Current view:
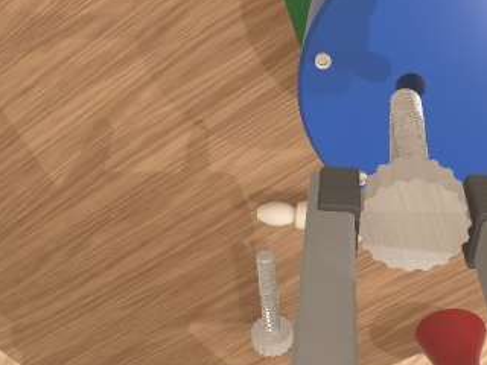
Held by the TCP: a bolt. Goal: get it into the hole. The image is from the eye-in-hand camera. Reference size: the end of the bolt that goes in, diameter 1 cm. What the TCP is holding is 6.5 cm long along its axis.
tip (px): (405, 102)
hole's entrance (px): (410, 87)
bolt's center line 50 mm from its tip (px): (410, 189)
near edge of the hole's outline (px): (407, 73)
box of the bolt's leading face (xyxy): [389, 88, 420, 116]
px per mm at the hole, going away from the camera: 2.7
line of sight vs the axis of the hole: 24°
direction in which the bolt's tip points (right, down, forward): [0.08, -0.49, 0.87]
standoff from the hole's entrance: 17.9 mm
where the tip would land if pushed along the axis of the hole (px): (400, 80)
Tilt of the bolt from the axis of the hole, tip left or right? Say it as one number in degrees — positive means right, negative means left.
3
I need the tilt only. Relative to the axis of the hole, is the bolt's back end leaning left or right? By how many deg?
left, 3°
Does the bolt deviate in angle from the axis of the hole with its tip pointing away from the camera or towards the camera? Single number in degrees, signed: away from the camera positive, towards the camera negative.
2
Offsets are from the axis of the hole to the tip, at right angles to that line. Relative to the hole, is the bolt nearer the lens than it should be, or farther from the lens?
Nearer
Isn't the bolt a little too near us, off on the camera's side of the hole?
Yes
